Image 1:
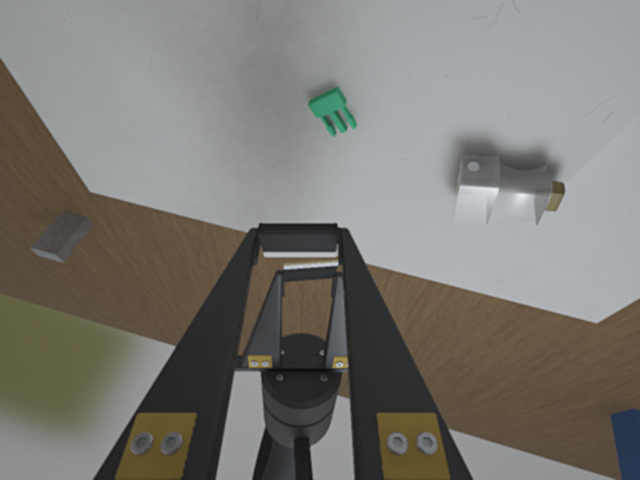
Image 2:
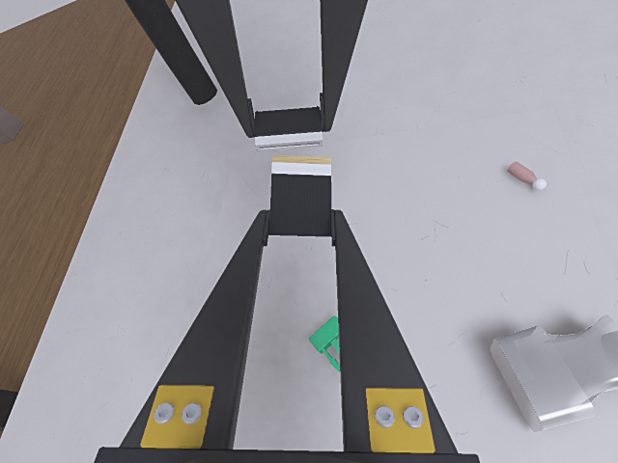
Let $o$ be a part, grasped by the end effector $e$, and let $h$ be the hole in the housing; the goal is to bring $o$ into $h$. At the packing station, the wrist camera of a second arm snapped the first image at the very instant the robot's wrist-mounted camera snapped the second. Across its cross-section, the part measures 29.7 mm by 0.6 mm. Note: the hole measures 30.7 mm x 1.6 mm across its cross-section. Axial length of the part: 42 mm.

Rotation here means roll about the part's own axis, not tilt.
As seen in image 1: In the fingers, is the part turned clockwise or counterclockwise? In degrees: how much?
Counterclockwise, 6°

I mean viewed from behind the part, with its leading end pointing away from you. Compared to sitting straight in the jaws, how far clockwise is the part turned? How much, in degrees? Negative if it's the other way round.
6

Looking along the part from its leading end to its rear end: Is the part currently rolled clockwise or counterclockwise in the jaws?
Counterclockwise

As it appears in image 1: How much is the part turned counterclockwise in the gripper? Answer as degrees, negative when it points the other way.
6
